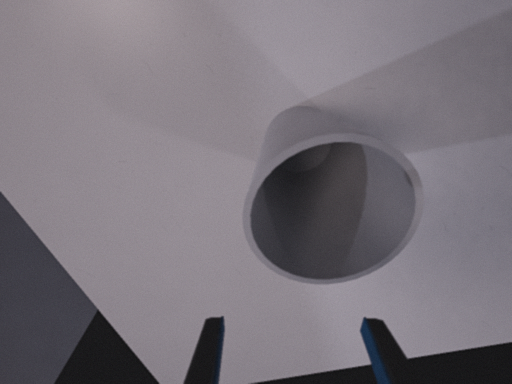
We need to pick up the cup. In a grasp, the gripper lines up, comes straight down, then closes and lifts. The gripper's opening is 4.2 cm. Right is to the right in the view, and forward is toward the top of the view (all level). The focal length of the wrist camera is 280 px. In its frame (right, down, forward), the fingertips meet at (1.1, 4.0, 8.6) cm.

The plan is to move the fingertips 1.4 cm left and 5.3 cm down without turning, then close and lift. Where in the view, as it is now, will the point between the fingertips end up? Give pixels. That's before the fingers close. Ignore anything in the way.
(250, 224)

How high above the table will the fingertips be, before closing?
10.6 cm

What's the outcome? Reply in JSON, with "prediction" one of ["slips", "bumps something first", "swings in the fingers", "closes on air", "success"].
{"prediction": "success"}
